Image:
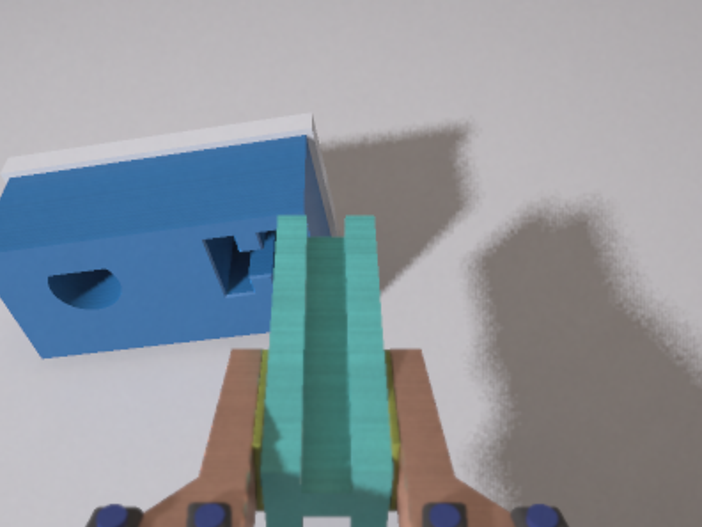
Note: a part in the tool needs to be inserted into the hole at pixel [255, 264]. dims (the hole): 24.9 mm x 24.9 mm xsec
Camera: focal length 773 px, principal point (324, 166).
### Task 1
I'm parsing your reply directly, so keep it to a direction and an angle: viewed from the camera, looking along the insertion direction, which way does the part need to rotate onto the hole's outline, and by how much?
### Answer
counterclockwise 10°

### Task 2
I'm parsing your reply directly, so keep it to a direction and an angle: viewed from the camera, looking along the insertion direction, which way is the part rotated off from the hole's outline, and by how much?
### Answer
clockwise 10°

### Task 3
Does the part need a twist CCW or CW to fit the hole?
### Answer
It needs a 10° twist CCW.

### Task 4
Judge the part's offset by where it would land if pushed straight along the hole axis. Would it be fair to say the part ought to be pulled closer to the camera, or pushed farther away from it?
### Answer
pushed

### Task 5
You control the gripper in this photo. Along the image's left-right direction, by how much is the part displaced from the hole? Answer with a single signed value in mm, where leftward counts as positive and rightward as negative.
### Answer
-19 mm

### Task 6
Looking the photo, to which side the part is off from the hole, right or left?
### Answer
Right
